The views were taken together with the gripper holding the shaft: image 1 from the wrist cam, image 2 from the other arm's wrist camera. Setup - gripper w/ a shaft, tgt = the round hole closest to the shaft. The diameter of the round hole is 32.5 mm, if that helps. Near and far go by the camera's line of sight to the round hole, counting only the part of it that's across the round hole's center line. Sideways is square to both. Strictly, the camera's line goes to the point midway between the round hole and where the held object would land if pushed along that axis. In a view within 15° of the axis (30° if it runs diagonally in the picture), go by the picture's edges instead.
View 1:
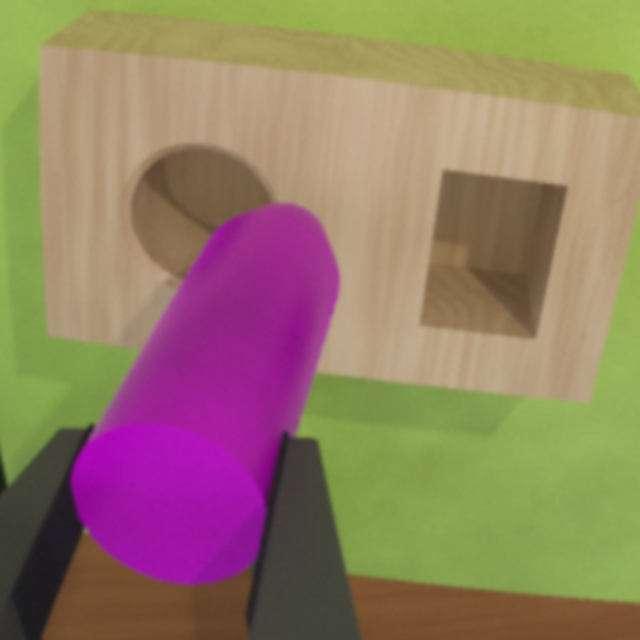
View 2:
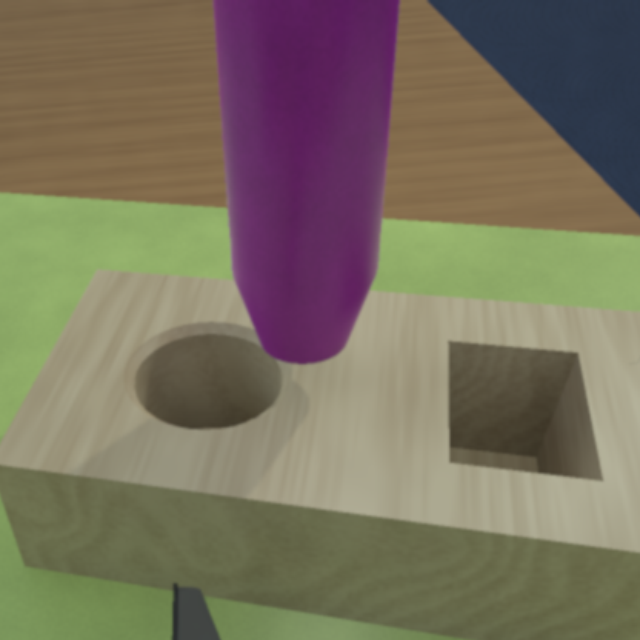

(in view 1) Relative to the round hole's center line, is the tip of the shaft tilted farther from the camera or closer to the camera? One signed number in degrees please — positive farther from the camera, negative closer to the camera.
0
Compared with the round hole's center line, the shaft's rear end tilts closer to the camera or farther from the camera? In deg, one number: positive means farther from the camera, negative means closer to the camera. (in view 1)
0
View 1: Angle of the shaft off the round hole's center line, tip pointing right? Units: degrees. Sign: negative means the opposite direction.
3
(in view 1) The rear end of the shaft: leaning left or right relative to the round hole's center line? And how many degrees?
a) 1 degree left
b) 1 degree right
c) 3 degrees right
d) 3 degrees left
d
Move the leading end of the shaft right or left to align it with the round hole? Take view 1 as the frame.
left
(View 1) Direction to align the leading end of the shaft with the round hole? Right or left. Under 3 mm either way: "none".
left
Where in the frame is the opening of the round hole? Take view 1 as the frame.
[200, 222]
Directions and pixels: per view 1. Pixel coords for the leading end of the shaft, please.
[285, 242]
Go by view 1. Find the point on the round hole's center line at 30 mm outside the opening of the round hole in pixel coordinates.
[167, 287]
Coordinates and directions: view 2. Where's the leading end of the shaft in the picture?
[303, 337]
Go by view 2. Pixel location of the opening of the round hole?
[207, 371]
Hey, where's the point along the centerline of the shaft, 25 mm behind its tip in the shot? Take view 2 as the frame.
[304, 223]
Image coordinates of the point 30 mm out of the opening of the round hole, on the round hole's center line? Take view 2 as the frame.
[202, 247]
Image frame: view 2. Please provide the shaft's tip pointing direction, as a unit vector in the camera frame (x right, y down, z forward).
[0.11, 0.71, 0.69]
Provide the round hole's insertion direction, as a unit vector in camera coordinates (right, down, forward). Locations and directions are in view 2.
[0.06, 0.69, 0.72]
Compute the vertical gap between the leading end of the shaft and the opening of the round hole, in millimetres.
10
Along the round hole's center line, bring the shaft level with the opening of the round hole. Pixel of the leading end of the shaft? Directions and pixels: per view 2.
[301, 374]
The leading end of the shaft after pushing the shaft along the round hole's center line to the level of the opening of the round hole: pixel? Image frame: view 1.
[291, 223]
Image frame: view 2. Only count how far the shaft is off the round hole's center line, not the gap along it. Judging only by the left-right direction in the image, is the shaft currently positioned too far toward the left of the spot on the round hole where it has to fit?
No
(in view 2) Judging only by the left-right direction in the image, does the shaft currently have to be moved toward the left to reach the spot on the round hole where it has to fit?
Yes
